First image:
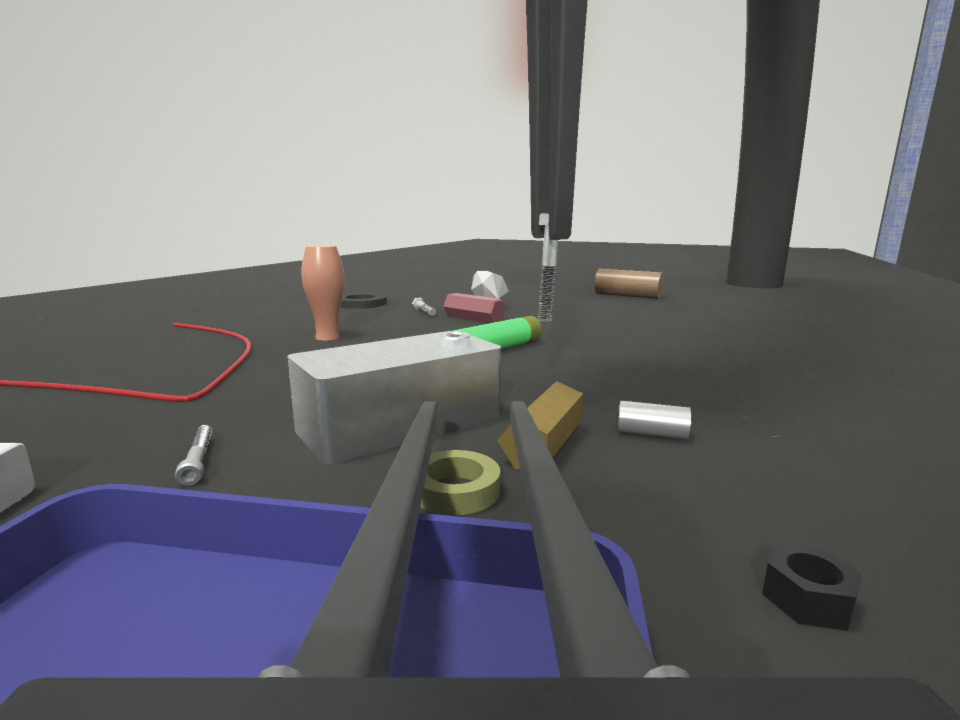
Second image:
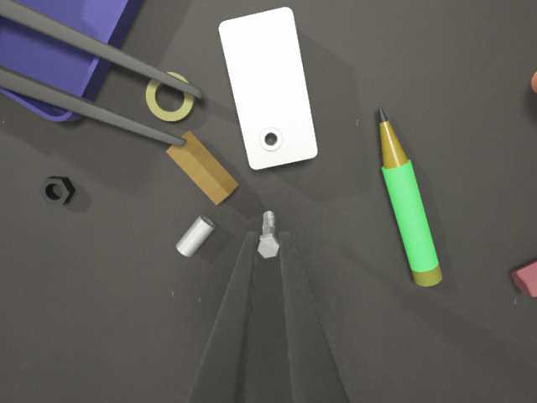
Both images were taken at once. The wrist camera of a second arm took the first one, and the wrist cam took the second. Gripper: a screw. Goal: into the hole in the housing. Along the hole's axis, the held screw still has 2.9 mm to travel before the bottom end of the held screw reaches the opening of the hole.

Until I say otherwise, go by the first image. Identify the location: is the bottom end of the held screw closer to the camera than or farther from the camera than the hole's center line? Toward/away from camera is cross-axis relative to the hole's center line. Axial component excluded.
farther

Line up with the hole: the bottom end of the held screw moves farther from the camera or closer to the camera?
closer

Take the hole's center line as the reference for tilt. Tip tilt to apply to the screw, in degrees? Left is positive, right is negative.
-2°
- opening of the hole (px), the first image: (454, 334)
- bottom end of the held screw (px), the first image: (544, 320)
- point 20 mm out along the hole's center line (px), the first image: (454, 284)
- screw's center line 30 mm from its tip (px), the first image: (550, 248)
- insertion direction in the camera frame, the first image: [0.00, 0.96, 0.28]
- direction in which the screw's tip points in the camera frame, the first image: [-0.04, 0.96, 0.27]
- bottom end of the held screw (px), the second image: (269, 215)
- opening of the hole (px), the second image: (270, 139)
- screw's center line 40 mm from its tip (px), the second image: (268, 244)
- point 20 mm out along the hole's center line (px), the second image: (271, 142)
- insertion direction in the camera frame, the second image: [0.00, -0.24, 0.97]
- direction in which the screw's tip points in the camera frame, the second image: [0.01, -0.28, 0.96]
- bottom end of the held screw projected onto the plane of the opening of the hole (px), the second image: (269, 214)
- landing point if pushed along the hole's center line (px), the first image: (544, 327)
